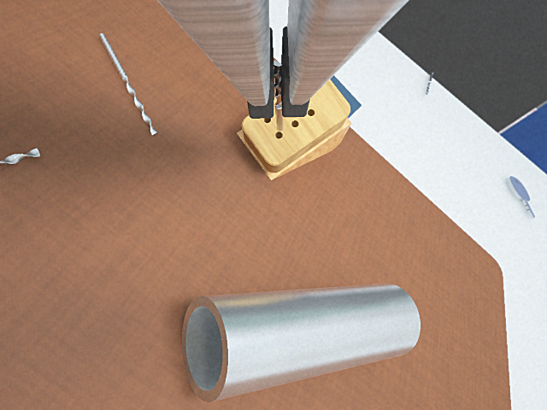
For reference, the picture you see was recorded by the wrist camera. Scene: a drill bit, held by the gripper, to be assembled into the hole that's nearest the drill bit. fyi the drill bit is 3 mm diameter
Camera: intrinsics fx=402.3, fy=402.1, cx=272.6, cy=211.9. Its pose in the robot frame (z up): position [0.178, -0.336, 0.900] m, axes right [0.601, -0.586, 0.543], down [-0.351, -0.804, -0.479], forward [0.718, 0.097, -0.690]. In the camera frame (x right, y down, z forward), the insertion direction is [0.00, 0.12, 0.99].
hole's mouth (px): (278, 135)
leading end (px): (280, 127)
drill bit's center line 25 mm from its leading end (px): (278, 104)
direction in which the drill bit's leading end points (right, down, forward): [0.04, 0.12, 0.99]
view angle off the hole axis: 18°
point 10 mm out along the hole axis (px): (279, 127)
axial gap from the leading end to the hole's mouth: 17.1 mm
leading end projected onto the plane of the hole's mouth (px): (279, 140)
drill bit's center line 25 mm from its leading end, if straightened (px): (281, 103)
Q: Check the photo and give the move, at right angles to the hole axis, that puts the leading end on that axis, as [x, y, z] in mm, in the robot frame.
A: [0.9, 2.1, 0.8]
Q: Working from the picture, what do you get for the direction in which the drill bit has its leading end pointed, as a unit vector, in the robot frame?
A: [0.69, -0.02, -0.72]
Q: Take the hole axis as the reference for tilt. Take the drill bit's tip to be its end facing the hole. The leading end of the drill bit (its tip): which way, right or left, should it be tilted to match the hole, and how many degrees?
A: Left, 2°
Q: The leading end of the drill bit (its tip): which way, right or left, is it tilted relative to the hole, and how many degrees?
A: Right, 2°
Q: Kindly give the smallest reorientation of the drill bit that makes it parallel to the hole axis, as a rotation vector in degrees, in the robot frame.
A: [1, 2, 1]
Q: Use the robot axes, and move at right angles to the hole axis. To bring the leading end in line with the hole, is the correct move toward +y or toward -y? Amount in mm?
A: +y, 2.1 mm
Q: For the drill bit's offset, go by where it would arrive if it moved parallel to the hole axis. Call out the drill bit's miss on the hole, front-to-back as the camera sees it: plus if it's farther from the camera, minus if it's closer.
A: -2.4 mm
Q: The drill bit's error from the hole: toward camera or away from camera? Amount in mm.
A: Toward camera, 2.4 mm.
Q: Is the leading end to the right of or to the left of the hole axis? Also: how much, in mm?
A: right, 0.4 mm
